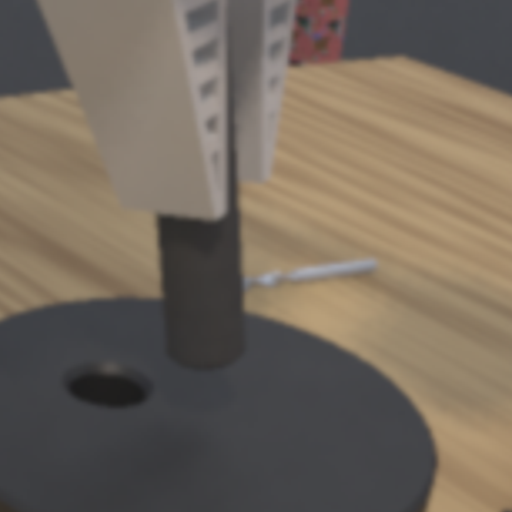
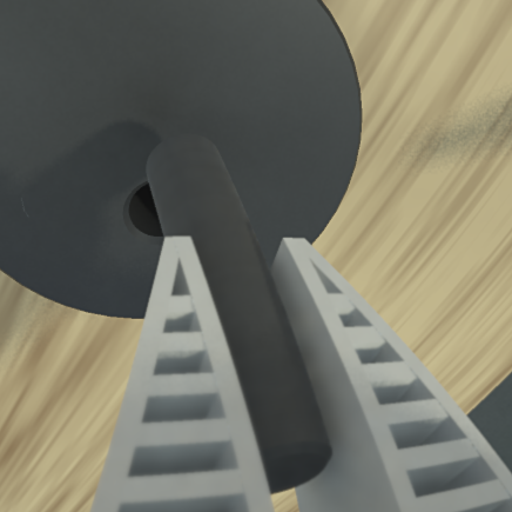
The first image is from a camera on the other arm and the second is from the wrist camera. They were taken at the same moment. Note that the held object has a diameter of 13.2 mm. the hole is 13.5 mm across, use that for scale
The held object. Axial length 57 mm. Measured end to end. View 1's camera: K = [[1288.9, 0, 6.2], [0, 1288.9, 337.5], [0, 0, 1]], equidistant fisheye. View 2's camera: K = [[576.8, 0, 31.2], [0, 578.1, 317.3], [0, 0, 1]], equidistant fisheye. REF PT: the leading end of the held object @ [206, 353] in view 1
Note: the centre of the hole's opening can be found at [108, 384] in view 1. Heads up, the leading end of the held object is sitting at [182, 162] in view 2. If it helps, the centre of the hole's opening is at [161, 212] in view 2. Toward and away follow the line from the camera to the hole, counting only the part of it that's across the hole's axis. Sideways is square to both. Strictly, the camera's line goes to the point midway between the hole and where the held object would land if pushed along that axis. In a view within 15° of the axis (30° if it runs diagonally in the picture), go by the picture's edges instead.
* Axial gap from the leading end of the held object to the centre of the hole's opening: 12 mm
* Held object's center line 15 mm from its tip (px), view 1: [201, 268]
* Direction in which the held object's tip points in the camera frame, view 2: [-0.03, -0.77, 0.63]
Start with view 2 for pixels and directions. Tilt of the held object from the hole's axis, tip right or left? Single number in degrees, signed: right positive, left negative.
-1
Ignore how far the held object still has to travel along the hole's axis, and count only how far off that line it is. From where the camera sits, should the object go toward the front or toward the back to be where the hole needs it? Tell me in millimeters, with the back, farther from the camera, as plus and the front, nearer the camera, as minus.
+16 mm
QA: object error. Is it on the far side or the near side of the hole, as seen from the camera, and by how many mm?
Near side, 16 mm
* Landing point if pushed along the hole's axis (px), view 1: [196, 417]
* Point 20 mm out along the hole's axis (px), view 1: [120, 278]
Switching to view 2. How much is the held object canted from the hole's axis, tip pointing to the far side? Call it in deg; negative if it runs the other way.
-11
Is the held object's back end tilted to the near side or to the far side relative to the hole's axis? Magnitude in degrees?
11 degrees to the far side
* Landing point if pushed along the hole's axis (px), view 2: [172, 135]
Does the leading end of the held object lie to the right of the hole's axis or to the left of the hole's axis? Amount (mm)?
6 mm right
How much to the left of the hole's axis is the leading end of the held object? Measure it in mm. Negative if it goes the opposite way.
-6
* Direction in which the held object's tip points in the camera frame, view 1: [0.12, 0.90, 0.43]
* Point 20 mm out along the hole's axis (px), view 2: [175, 269]
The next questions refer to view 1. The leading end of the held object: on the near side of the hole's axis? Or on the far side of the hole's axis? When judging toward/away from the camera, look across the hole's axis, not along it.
Near side
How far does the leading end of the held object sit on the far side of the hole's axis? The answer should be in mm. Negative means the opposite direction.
-7
